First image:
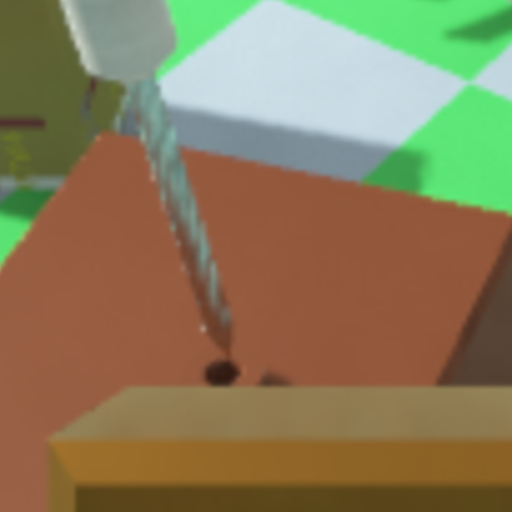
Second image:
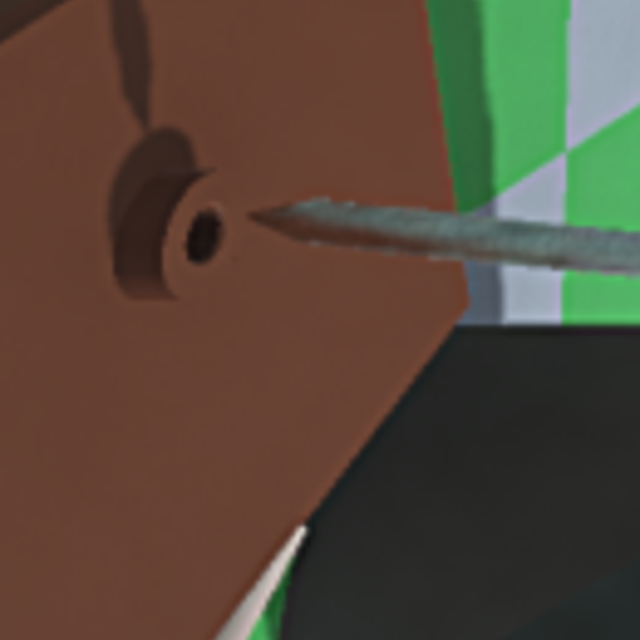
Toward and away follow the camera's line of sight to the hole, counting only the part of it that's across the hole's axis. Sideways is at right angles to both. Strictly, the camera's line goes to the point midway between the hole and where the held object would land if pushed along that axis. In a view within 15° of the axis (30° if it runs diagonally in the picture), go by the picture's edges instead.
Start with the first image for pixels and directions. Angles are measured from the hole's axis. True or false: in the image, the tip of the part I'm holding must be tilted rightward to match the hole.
False
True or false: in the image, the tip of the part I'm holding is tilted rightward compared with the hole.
True
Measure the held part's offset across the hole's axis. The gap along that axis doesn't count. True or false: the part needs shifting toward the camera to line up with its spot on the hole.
False
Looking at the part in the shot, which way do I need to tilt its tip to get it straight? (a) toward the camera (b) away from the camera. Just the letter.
b
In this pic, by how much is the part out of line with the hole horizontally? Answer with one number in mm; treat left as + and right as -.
-1.0 mm
